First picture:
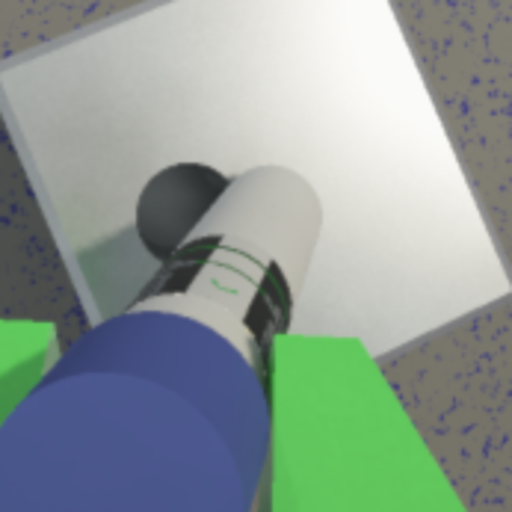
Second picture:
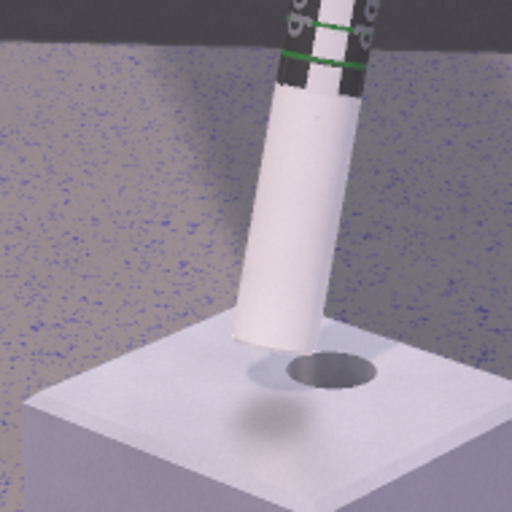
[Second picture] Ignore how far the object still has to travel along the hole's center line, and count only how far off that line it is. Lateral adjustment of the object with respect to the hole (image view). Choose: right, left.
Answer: Right
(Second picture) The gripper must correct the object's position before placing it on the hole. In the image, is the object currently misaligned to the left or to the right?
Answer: To the left
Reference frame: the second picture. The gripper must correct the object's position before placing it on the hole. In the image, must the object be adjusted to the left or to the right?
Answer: To the right
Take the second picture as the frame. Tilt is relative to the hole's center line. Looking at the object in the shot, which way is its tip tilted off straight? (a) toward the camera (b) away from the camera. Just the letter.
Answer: a
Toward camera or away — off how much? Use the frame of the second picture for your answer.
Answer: 5.8 mm toward the camera.
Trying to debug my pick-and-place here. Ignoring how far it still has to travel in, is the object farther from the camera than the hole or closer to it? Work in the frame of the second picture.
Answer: Closer
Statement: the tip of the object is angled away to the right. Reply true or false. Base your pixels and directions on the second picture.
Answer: false
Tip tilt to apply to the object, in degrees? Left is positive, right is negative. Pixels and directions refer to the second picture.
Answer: -9.0°
